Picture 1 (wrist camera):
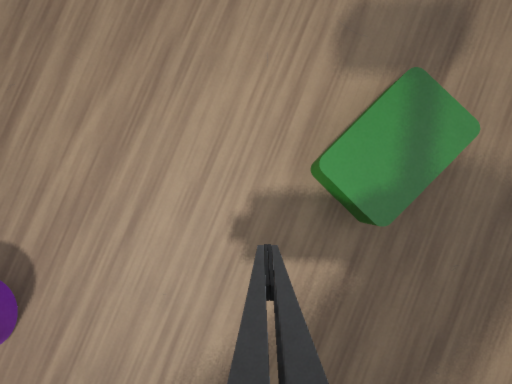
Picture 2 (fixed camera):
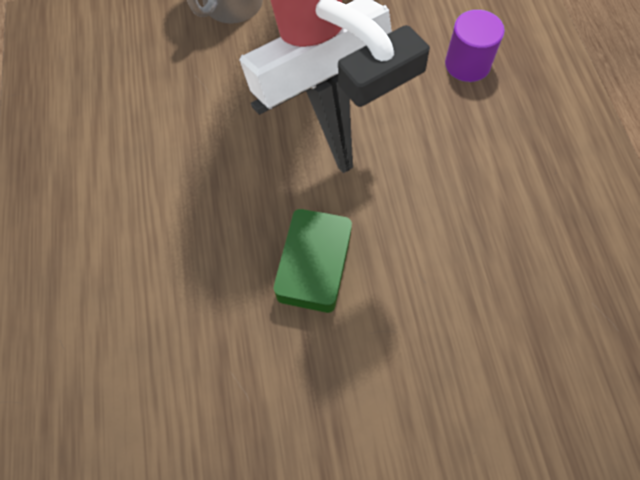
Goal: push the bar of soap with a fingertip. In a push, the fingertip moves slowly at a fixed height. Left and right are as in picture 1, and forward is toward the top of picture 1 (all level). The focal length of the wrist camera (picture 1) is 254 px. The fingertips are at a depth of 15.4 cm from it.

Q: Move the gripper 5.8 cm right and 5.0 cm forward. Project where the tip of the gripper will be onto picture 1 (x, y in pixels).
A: [362, 169]

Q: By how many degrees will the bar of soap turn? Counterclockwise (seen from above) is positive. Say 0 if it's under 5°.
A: 0

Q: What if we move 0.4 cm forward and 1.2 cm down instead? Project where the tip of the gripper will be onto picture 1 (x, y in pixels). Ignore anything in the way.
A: [266, 240]
